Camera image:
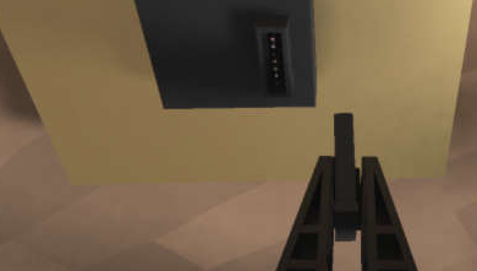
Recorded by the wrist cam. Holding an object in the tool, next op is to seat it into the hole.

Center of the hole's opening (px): (274, 64)
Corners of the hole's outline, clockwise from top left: (260, 32), (281, 32), (286, 93), (267, 94)
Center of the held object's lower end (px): (343, 131)
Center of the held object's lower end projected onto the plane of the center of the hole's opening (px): (342, 102)
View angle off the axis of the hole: 36°
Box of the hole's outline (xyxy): [260, 32, 286, 94]
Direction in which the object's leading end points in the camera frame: [-0.04, -0.82, 0.58]
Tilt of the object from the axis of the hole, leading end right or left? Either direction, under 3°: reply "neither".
neither
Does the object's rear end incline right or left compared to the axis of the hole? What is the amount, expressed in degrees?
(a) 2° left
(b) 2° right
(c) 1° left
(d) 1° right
b
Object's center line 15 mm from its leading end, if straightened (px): (344, 171)
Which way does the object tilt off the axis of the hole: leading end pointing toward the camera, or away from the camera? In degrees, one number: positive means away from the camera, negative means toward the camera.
-18
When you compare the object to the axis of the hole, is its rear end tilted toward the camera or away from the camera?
Away
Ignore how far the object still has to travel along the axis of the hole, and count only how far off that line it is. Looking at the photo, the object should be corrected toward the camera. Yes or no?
Yes
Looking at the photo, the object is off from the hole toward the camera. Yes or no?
No
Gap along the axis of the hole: 13 mm
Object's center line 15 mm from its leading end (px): (344, 182)
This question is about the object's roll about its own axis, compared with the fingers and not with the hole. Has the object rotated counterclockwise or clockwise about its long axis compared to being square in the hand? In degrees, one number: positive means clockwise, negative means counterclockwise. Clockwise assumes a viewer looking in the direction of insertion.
1
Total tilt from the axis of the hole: 18°
